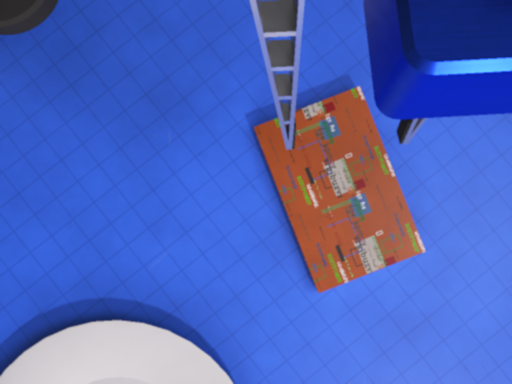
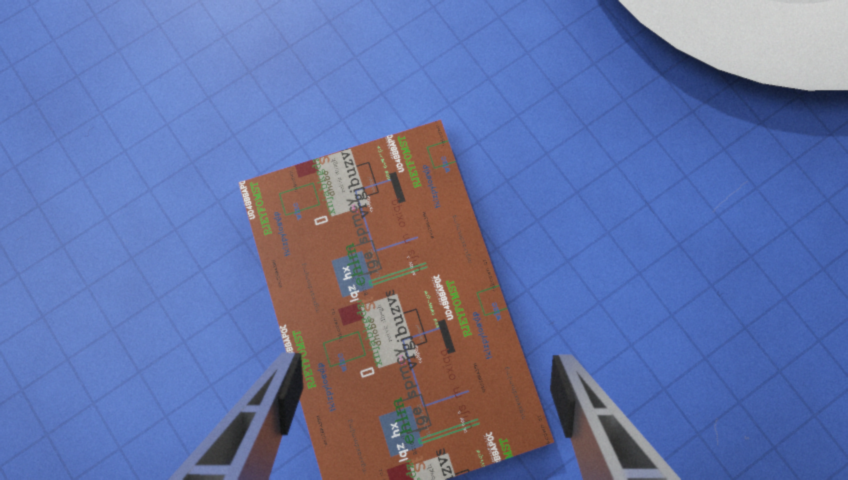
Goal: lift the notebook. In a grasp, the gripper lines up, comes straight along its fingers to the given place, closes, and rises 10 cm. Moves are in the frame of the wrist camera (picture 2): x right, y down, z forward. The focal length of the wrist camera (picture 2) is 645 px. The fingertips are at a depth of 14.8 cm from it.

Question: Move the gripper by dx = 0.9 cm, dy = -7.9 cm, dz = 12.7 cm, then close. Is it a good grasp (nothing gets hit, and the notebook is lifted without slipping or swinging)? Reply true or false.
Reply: false

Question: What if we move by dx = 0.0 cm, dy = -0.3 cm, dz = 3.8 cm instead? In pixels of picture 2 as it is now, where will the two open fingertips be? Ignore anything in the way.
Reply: (327, 332) and (525, 334)

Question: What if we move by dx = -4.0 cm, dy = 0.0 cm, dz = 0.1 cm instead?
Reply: (130, 369) and (376, 371)

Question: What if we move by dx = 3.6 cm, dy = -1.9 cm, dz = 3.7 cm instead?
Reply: (452, 277) and (650, 278)

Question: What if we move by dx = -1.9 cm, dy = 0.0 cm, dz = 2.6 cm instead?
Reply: (248, 351) and (459, 352)
